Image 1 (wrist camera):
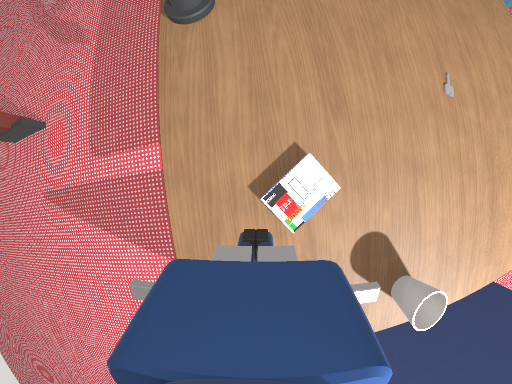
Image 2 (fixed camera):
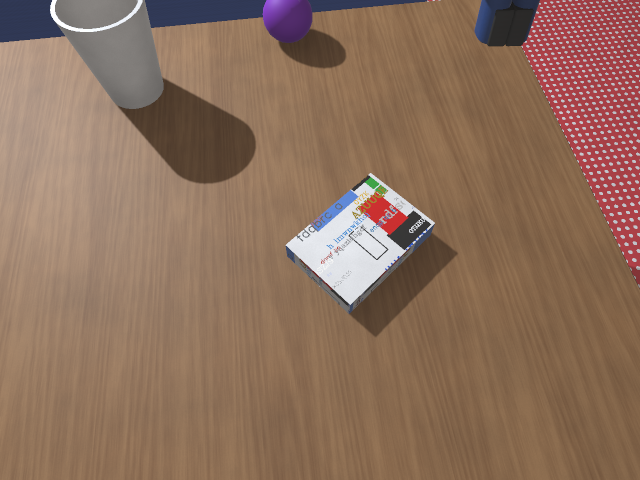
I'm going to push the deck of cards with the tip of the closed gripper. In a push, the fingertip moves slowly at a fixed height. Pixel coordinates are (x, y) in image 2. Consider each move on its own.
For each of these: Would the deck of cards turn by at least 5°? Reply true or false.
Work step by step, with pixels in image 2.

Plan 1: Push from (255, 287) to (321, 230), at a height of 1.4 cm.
Center of mass: (360, 239)
Looking along the push, its line passes 2.5 cm left of the center of mass.
Pushing on the left turns it clockwise.
Answer: true

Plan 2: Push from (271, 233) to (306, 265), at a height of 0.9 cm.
Center of mass: (360, 239)
Looking along the push, its line passes 4.5 cm right of the center of mass.
Pushing on the right turns it counterclockwise.
Answer: true

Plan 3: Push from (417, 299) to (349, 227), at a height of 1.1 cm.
Center of mass: (360, 239)
The line of the push goes through the center of mass.
That leaves almost no lever to turn it.
Answer: false

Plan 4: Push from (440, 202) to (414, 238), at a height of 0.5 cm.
Center of mass: (360, 239)
Looking along the push, its line passes 3.2 cm left of the center of mass.
Pushing on the left turns it clockwise.
Answer: true

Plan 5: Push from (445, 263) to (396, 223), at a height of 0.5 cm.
Center of mass: (360, 239)
Looking along the push, its line passes 3.3 cm right of the center of mass.
Pushing on the right turns it counterclockwise.
Answer: true

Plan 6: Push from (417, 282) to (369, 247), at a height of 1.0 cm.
Center of mass: (360, 239)
Looking along the push, its line passes 0.1 cm left of the center of mass.
That leaves almost no lever to turn it.
Answer: false
